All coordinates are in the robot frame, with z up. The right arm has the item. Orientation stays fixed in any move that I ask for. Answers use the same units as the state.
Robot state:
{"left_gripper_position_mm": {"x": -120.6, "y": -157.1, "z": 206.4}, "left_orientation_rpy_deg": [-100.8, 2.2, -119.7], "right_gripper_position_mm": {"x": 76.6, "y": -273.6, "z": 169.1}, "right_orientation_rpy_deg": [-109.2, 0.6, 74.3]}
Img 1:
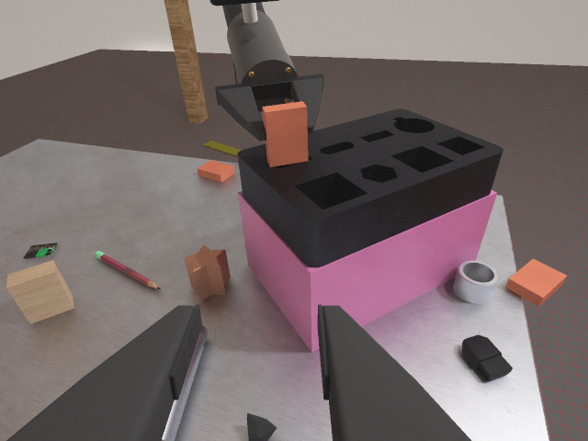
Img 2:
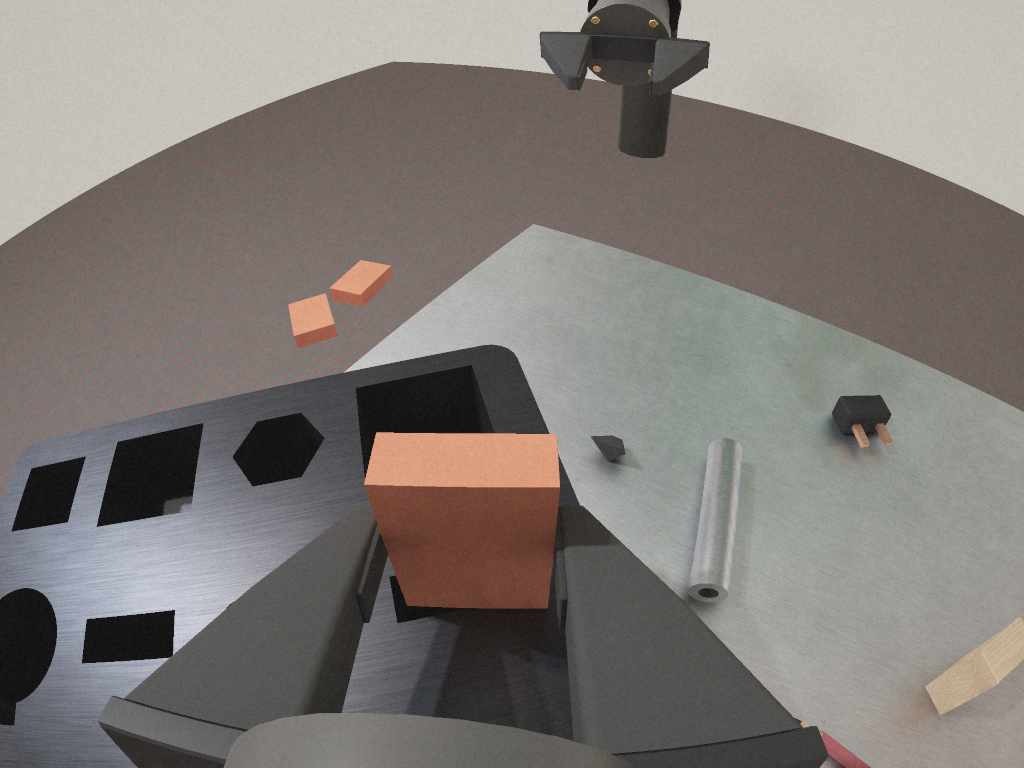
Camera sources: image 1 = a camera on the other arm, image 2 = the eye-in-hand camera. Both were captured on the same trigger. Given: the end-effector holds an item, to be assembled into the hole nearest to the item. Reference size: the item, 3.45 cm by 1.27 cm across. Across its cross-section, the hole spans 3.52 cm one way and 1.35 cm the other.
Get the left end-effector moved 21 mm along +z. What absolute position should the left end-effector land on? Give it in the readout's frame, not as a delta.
{"x": -120.6, "y": -157.1, "z": 227.4}

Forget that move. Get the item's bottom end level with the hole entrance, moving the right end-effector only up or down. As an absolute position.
{"x": 76.6, "y": -273.6, "z": 168.5}
